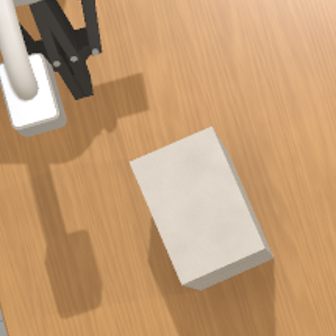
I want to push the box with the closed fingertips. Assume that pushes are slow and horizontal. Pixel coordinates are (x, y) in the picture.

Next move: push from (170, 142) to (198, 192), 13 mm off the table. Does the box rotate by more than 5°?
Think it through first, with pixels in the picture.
In the picture, it goes mostly down.
The center of mass is at (205, 212). Projected to the push's height, it's at (211, 218).
The push's line passes through the center of mass.
Pushing down, through the center of mass, slides it with almost no turn.
Answer: No.
